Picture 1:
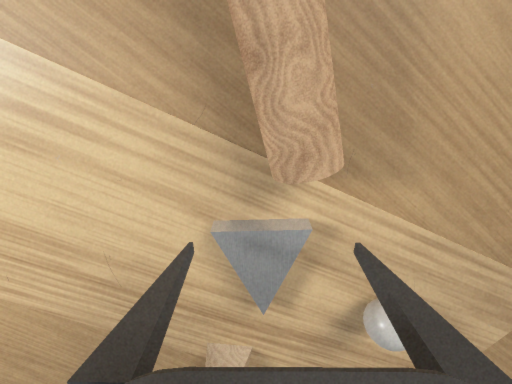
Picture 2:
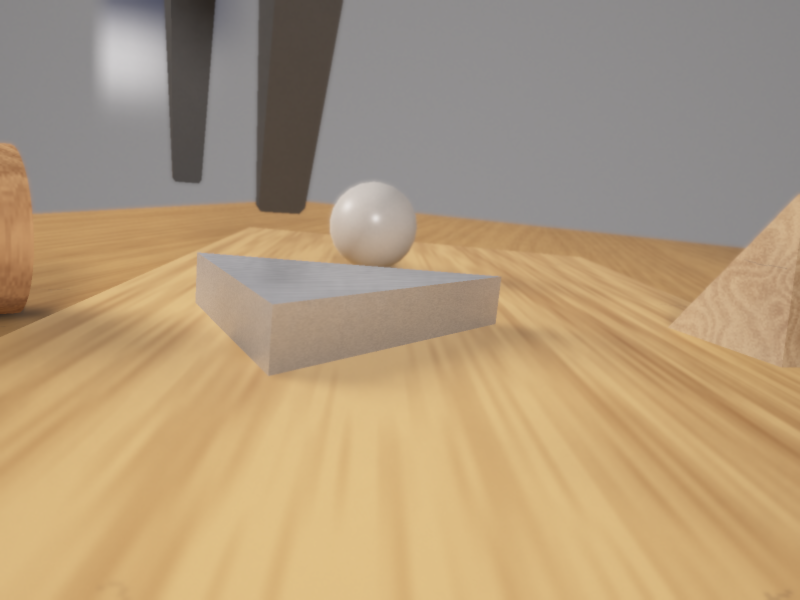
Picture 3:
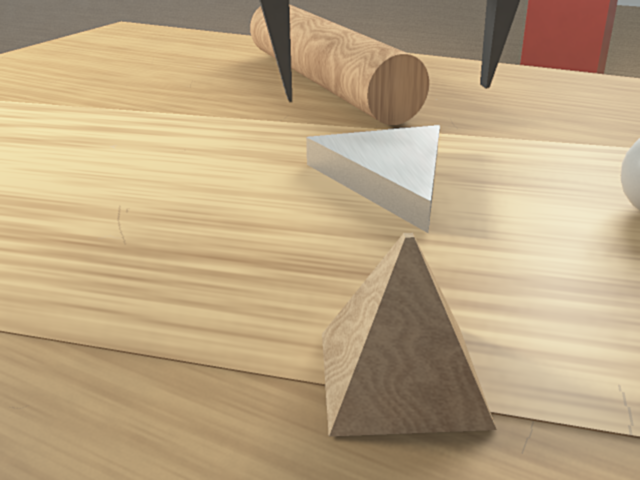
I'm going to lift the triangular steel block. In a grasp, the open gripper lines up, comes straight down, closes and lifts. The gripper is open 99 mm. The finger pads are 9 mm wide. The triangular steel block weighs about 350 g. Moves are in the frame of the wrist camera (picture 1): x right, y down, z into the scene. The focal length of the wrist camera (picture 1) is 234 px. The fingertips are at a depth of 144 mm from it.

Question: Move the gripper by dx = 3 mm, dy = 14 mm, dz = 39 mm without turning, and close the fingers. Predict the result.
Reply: It's held firmly, and lifts cleanly.

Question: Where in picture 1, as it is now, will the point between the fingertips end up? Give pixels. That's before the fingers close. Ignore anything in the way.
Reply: [274, 252]
